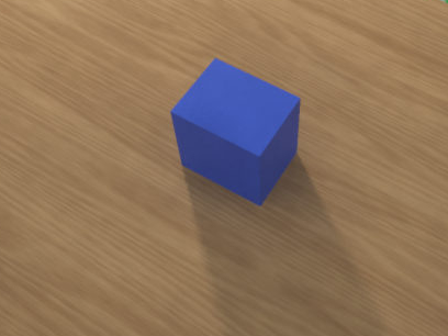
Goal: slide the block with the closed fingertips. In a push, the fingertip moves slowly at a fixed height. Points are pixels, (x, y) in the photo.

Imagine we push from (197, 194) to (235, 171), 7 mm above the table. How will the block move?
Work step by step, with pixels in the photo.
In the photo, it goes mostly right.
The center of mass is at (238, 133). Projected to the push's height, it's at (239, 152).
The push's line passes below the center of mass.
Pushing right, below the center of mass, turns it counterclockwise.
Answer: It slides, and turns counterclockwise by about 20° (seen from above).
